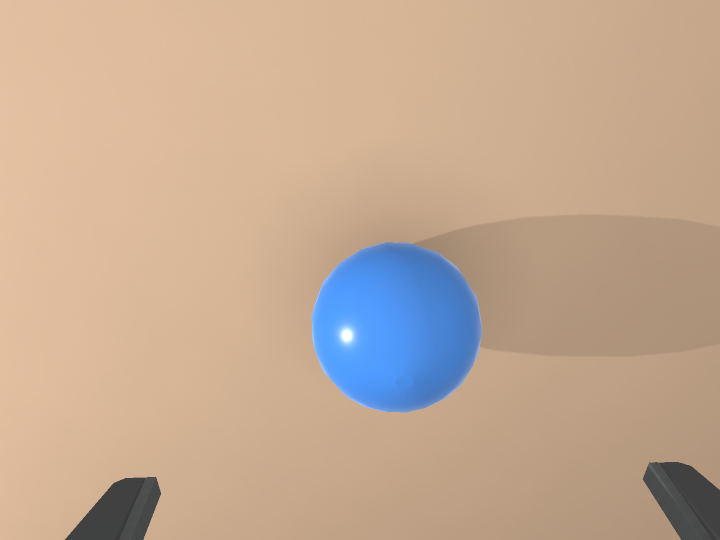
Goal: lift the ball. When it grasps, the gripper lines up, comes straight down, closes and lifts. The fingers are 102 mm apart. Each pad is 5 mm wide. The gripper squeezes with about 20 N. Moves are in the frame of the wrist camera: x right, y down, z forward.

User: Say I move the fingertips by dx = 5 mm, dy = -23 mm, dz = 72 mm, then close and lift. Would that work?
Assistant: Yes

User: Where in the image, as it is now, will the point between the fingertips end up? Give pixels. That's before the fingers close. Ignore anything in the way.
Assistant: (398, 327)

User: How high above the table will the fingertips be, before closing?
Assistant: 34 mm

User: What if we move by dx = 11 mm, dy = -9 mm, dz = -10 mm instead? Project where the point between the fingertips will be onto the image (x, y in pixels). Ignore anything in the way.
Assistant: (466, 450)

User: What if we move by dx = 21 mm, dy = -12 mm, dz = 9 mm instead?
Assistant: (494, 406)
